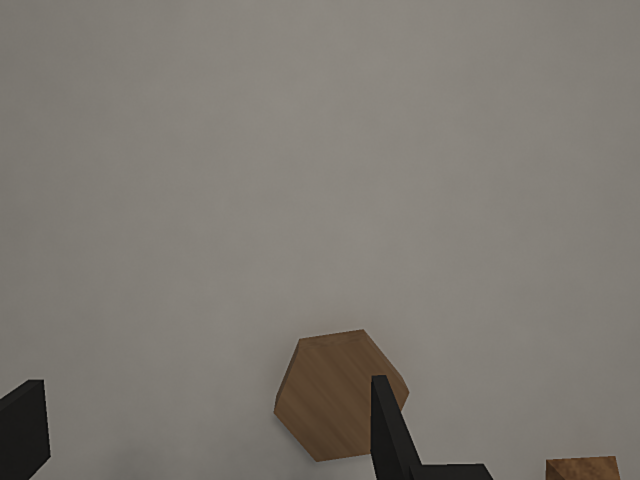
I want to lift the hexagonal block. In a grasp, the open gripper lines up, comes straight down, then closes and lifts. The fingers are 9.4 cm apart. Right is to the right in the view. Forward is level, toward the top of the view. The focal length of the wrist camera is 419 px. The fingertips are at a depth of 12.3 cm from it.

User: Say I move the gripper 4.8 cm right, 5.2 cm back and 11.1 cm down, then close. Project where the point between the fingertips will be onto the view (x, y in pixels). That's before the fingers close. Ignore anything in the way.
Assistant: (343, 394)

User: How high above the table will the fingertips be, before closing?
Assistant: 0.8 cm

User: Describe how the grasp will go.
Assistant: It's held firmly, and lifts cleanly.

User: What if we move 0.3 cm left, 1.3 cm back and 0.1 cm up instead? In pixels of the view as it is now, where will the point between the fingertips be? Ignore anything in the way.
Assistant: (201, 458)

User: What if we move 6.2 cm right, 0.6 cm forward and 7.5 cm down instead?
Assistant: (379, 314)

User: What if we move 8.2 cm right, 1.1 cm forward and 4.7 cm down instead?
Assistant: (439, 325)

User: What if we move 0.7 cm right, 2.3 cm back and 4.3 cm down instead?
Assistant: (256, 409)
